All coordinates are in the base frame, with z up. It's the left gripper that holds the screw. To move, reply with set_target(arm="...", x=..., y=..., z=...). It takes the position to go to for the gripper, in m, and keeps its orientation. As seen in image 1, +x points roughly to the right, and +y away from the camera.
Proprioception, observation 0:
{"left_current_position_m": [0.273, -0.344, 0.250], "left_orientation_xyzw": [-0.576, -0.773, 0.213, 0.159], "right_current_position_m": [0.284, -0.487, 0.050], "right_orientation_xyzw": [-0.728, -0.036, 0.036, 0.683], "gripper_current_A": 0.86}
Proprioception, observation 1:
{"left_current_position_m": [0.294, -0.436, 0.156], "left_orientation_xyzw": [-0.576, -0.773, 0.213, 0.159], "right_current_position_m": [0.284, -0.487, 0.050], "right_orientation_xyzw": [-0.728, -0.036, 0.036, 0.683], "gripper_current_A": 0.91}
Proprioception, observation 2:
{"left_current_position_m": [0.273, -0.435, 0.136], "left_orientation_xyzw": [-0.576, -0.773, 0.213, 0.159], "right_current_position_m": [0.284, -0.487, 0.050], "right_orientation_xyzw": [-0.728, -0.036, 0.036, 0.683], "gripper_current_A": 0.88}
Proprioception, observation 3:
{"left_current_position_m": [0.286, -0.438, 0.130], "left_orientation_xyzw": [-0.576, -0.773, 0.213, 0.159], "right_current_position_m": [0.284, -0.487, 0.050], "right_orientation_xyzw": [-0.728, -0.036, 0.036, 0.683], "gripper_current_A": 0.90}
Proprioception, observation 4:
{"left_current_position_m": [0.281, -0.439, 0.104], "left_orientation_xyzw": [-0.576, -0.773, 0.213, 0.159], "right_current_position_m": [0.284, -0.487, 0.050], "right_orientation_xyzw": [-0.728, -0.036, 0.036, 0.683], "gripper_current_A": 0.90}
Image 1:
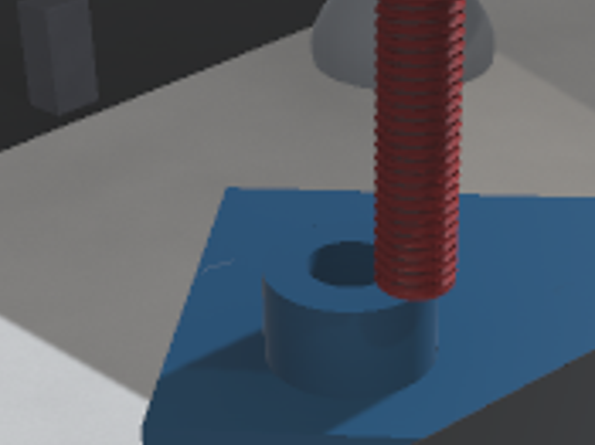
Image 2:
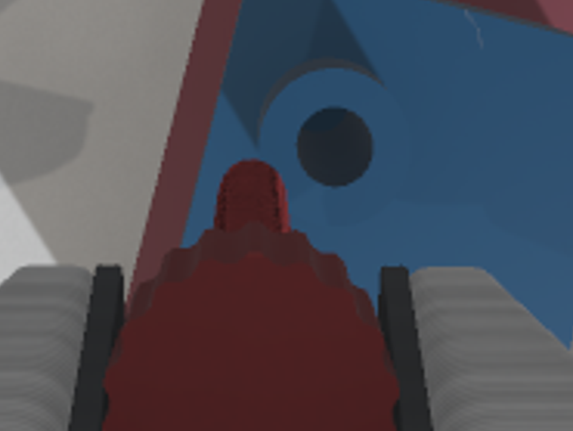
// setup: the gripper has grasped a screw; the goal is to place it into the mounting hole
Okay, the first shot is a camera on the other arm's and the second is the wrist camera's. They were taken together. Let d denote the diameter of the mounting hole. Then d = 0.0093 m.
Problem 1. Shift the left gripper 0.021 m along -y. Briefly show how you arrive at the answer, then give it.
Now at [0.281, -0.439, 0.104]
Move by [0.000, -0.021, 0.000]
x: 0.281 + 0.000 = 0.281
y: -0.439 - 0.021 = -0.460
z: 0.104 + 0.000 = 0.104
Answer: set_target(arm="left", x=0.281, y=-0.460, z=0.104)
